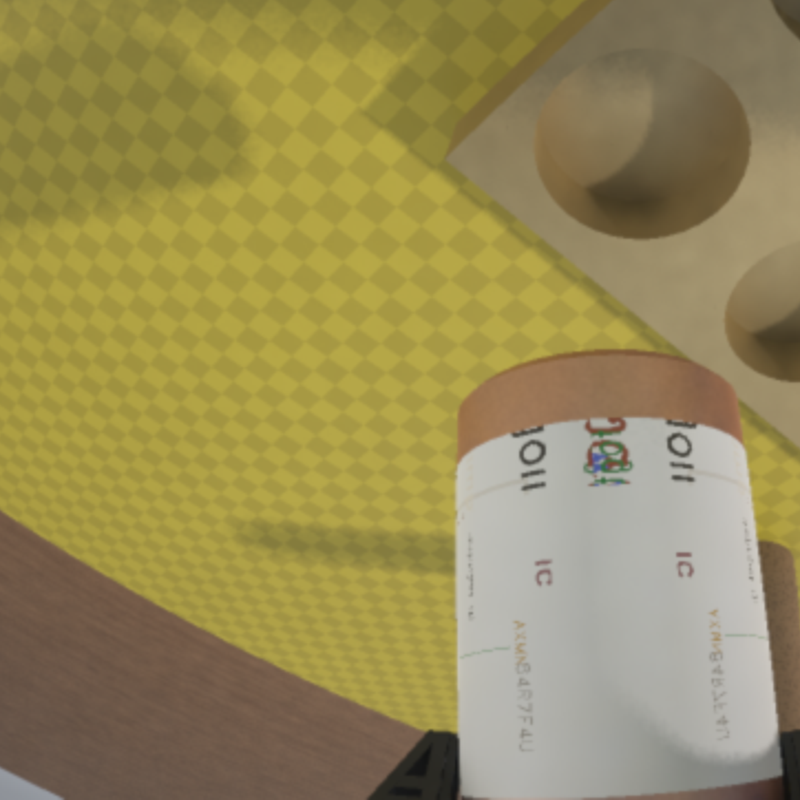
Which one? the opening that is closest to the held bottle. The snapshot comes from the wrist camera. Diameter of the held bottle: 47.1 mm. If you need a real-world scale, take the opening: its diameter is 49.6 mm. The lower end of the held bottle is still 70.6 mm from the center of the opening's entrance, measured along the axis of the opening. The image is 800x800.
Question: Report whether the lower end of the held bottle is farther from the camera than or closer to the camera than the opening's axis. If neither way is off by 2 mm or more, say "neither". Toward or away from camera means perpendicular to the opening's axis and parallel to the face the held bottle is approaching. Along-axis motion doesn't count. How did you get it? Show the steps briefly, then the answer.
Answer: Leading end at (597, 406), opening at (642, 149)
Gap along the axis ≈ 70.6 mm
Pushed straight in, it lands at (600, 189)
Its miss has a component of 38.5 px farther from the camera
Scale that way ≈ 3.76 px/mm
Offset = 38.5 / 3.76 = 10.2 mm
Answer: farther
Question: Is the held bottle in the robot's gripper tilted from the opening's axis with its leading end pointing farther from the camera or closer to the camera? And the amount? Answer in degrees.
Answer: closer, 22°
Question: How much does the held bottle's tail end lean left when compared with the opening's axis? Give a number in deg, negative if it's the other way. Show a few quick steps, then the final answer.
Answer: Leading end at (597, 406)
50 mm back along its center line: (616, 706)
If it were straight, that would be at (592, 673)
The difference has a component of 20.6 px right
At about 7.13 px/mm, that's 20.6 / 7.13 = 2.9 mm
Its tail end leans asin(2.9 / 50) = 3° that way, so its leading end points left
Answer: -3
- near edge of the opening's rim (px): (641, 48)
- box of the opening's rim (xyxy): [534, 49, 750, 238]
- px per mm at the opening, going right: 4.4
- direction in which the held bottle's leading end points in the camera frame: [-0.05, -0.85, 0.53]
